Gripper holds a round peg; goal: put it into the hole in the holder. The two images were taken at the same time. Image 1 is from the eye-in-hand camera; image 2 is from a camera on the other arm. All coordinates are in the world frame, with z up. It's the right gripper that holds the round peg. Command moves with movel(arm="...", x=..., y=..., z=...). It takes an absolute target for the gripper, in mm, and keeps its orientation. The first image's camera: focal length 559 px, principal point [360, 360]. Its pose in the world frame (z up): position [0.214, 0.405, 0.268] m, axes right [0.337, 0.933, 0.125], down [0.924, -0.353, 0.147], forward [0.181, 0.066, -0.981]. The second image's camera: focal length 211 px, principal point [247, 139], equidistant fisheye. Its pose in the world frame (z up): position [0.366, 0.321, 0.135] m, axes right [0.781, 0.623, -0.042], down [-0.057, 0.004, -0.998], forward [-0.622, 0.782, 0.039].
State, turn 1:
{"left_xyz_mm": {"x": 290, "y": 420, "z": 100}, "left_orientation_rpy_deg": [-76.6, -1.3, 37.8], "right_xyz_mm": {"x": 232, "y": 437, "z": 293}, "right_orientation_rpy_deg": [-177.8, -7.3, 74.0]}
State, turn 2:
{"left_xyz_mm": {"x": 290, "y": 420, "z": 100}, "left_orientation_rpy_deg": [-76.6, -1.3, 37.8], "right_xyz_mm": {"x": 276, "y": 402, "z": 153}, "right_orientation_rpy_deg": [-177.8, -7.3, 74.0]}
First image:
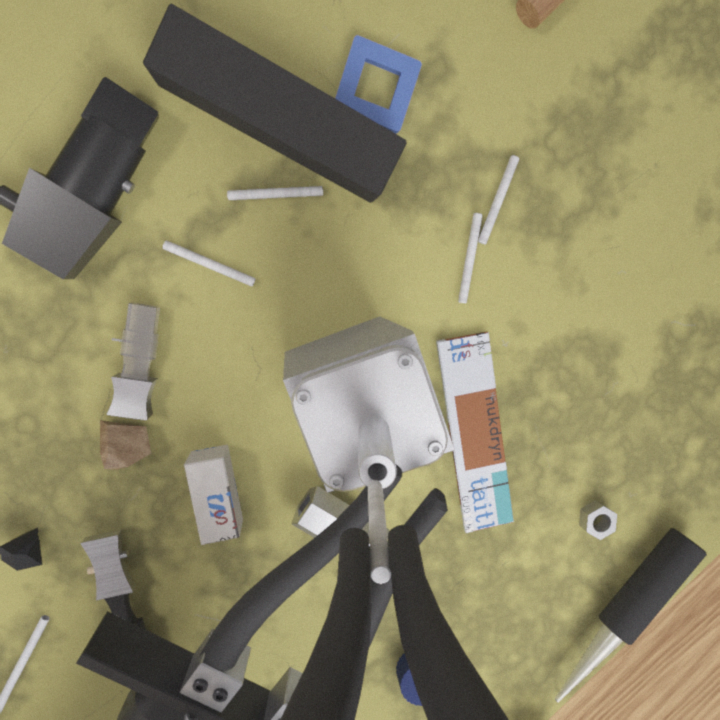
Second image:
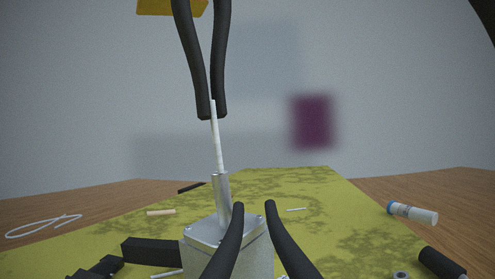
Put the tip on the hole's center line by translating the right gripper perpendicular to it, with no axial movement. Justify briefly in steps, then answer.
Now at {"x": 276, "y": 402, "z": 153}
Move by {"x": -4, "y": 2, "z": 0}
x: 276 - 4 = 272
y: 402 + 2 = 404
z: 153 + 0 = 153
Final answer: movel(arm="right", x=272, y=404, z=153)

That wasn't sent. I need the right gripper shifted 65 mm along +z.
movel(arm="right", x=276, y=402, z=218)

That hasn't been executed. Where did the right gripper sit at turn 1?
{"x": 232, "y": 437, "z": 293}

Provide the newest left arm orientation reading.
[-76.6, -1.3, 37.8]
